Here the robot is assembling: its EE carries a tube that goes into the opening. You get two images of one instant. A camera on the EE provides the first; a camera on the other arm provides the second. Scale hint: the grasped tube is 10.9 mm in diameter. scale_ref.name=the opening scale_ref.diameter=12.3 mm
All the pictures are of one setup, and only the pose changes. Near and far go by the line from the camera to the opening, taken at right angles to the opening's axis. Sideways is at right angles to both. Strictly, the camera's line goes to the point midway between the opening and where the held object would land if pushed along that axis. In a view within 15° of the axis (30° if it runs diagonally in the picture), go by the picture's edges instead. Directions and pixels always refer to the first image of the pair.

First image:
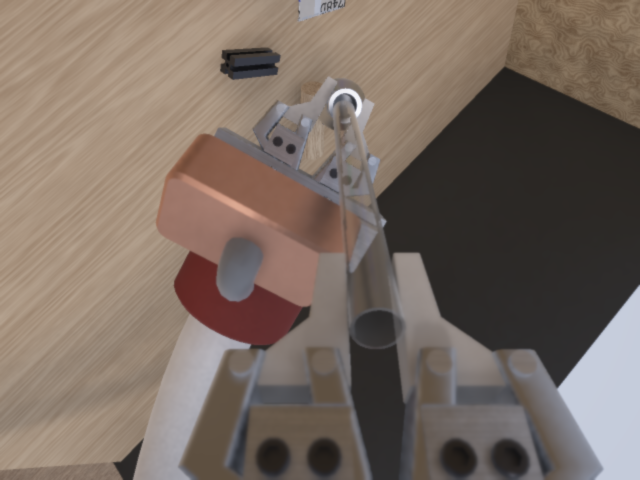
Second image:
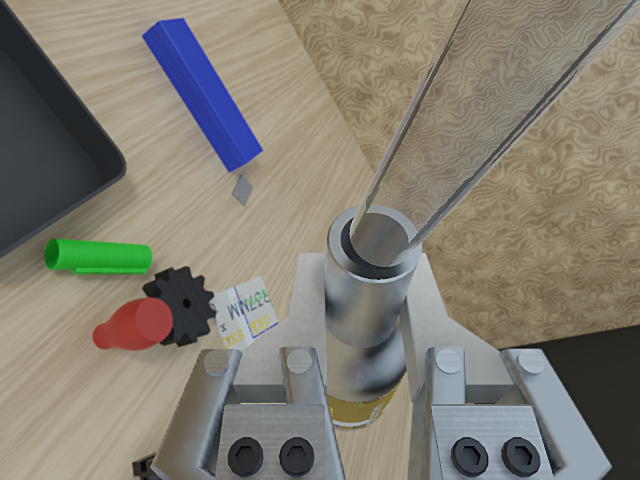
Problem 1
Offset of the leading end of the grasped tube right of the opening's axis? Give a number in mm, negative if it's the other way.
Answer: -0.9

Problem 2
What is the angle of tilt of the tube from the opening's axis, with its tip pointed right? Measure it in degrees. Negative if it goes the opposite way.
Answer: 0

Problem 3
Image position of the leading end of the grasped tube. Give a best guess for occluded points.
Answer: (343, 111)

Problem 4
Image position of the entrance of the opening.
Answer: (345, 105)

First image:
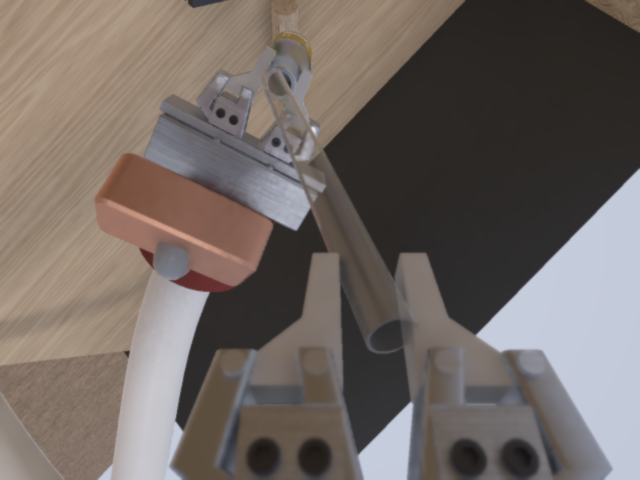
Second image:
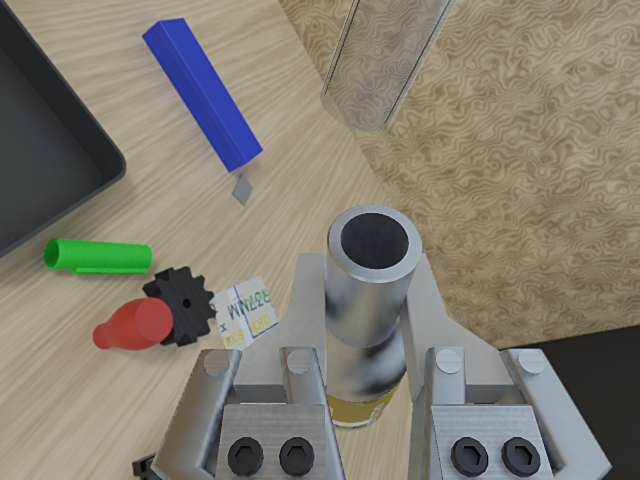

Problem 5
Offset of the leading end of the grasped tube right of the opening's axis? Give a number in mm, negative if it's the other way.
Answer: -1.2

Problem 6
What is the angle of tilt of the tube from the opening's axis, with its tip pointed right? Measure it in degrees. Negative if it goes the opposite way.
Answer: -14

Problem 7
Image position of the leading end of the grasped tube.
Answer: (271, 79)

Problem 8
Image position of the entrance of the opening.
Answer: (279, 84)

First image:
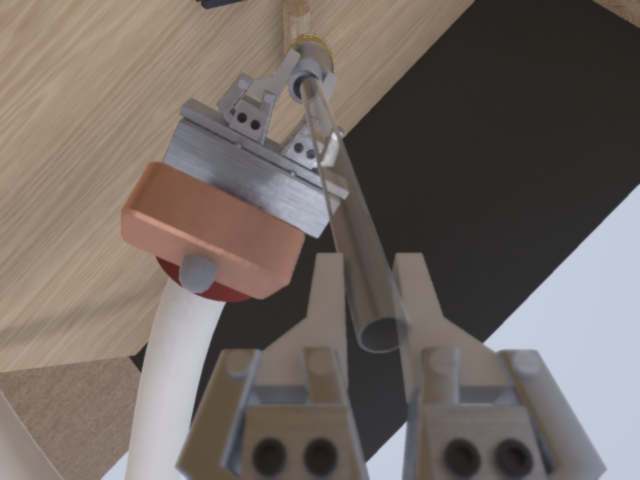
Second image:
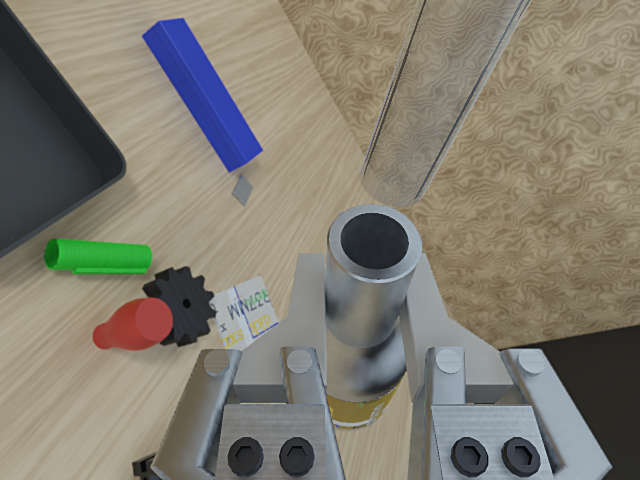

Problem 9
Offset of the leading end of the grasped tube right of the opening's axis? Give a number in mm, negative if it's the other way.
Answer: 3.4

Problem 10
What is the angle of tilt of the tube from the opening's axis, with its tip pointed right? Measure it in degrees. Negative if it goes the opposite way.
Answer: -7

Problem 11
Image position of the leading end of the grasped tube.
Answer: (311, 89)

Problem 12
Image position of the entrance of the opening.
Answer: (305, 87)

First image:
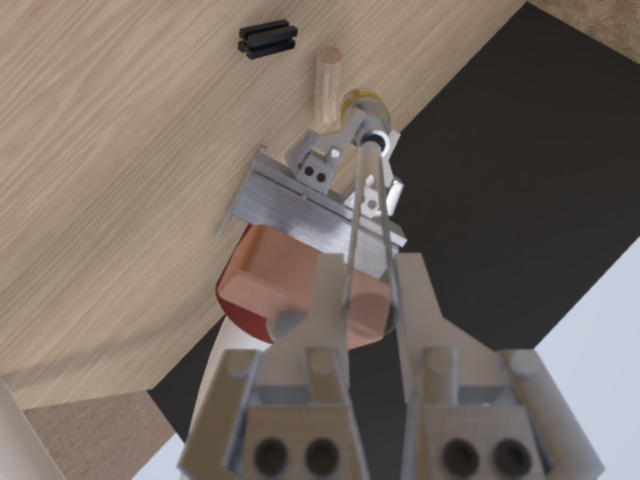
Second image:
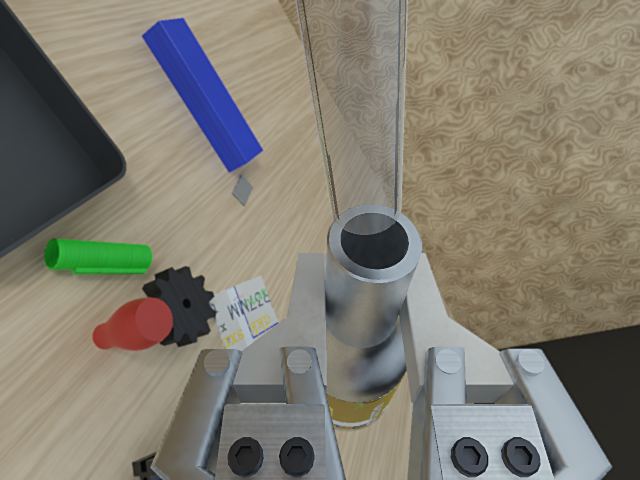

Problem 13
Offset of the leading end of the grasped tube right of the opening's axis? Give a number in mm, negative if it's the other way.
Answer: -2.9

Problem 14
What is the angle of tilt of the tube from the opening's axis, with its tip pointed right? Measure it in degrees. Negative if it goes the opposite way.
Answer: 4

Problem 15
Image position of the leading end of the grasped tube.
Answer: (370, 151)

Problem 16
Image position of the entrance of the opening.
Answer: (374, 145)
